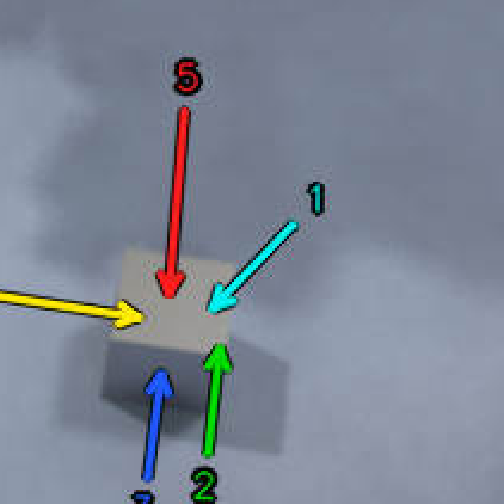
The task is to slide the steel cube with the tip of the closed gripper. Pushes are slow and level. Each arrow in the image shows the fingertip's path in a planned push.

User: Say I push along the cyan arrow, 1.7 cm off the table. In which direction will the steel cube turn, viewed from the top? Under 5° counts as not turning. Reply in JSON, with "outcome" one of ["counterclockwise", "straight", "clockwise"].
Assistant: {"outcome": "clockwise"}
